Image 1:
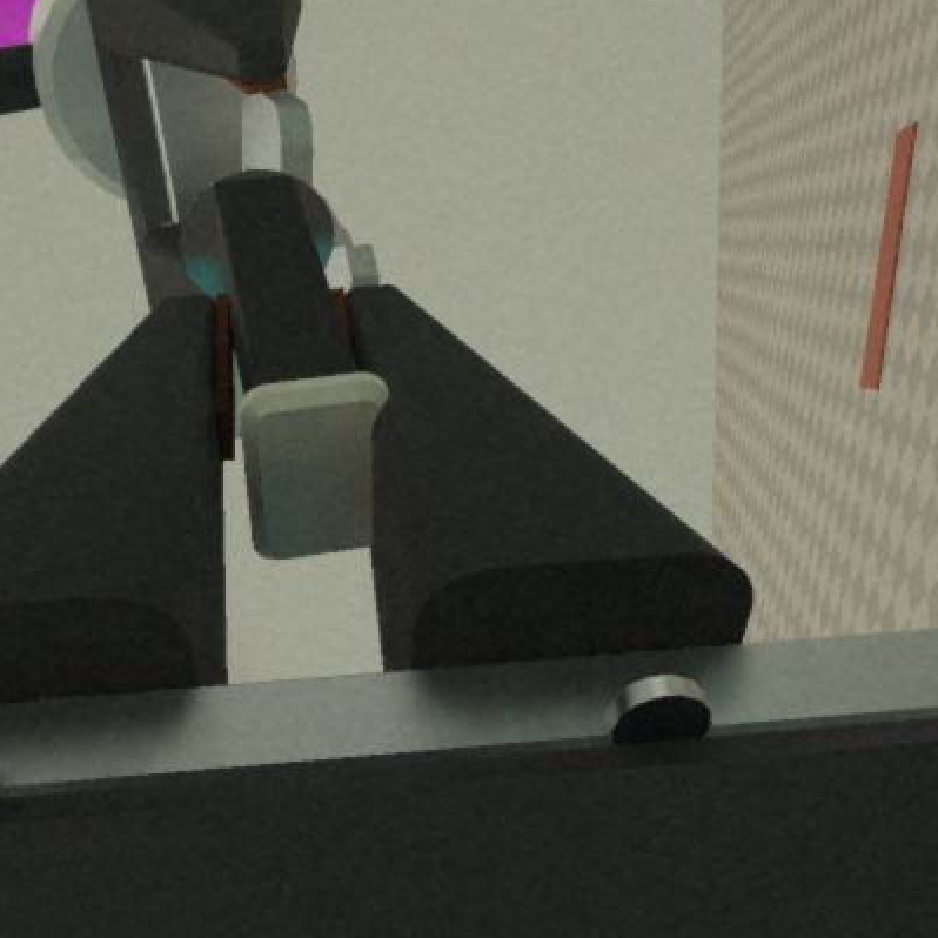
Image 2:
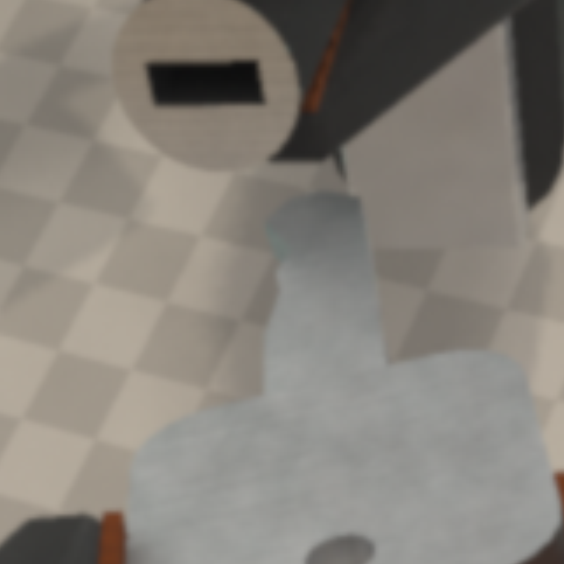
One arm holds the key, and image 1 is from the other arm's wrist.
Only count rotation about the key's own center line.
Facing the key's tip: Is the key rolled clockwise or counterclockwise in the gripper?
Clockwise
